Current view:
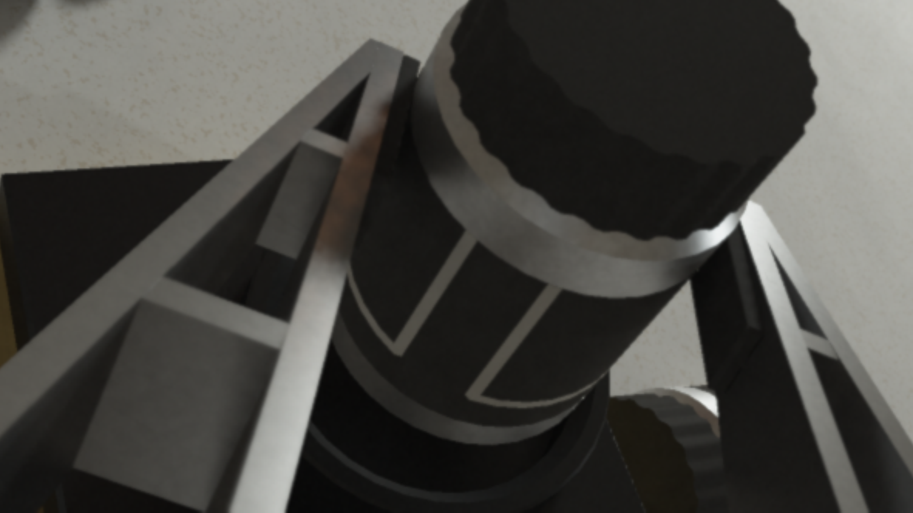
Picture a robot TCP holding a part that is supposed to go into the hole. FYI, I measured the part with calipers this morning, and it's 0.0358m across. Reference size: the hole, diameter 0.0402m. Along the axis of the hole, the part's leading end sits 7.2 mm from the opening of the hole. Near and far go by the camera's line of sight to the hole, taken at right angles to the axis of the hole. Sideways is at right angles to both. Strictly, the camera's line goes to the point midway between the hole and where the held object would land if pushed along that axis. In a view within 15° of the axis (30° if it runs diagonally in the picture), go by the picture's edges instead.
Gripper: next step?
It's lined up and straight, so slide it straight in.
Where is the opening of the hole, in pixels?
(439, 334)
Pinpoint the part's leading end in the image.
(459, 315)
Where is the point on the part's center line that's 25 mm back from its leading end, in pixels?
(539, 198)
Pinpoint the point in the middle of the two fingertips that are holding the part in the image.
(556, 153)
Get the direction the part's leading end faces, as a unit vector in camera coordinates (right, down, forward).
[-0.42, 0.63, 0.66]
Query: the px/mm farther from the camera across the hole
6.5
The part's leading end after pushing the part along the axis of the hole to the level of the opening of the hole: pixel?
(439, 343)
